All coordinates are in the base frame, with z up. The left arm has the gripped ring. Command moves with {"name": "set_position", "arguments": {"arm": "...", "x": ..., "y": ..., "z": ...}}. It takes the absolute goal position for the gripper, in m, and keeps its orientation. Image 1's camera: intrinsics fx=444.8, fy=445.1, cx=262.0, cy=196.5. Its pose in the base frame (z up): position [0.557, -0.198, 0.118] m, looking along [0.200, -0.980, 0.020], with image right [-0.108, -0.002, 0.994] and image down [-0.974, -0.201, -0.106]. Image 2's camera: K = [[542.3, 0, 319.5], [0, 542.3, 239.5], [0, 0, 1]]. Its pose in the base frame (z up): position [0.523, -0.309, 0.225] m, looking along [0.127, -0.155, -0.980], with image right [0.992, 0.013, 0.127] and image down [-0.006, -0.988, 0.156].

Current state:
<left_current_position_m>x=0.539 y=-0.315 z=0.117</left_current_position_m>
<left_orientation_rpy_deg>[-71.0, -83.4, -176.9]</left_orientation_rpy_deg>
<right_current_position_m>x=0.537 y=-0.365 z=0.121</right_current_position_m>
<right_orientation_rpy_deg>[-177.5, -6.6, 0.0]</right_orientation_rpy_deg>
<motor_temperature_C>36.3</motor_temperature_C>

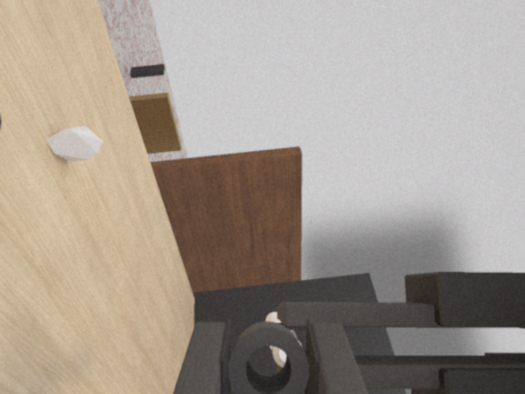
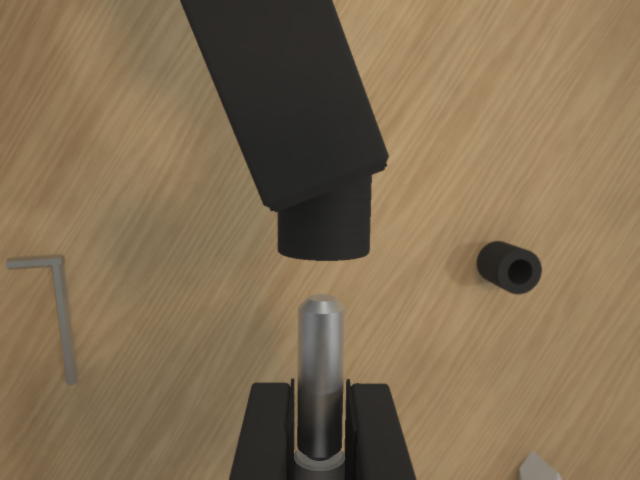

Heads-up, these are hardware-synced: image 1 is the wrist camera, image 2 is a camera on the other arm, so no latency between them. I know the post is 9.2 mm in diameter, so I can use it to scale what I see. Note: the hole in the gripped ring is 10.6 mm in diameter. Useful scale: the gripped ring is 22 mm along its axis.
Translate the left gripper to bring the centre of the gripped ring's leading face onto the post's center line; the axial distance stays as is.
{"name": "set_position", "arguments": {"arm": "left", "x": 0.538, "y": -0.315, "z": 0.123}}
